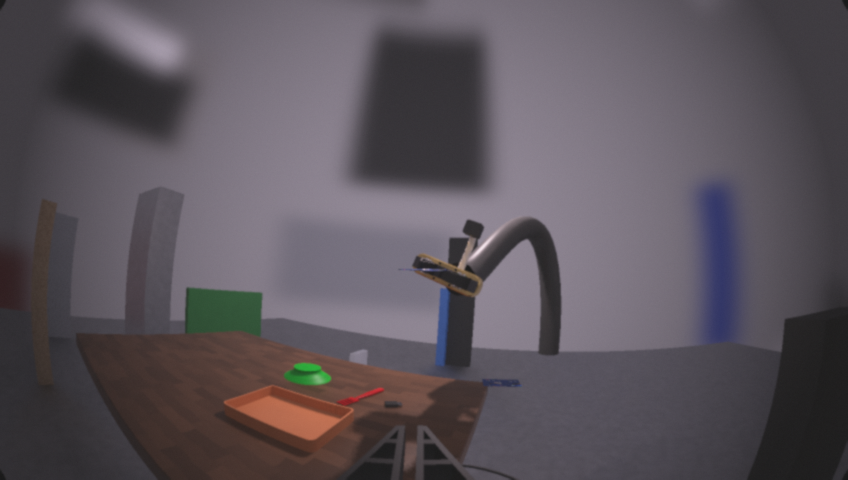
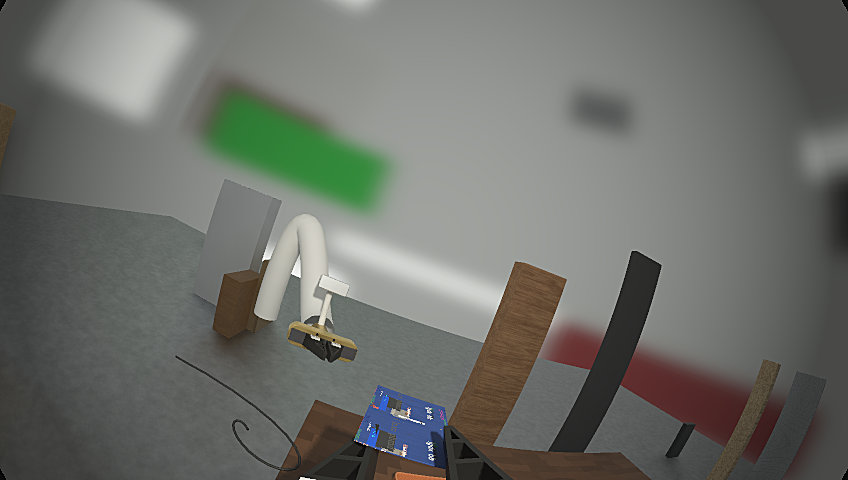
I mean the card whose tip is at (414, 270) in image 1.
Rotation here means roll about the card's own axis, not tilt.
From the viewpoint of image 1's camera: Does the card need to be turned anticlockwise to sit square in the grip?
no
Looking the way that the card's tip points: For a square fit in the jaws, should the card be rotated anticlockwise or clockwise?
anticlockwise
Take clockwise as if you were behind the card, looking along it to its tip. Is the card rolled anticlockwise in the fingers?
no
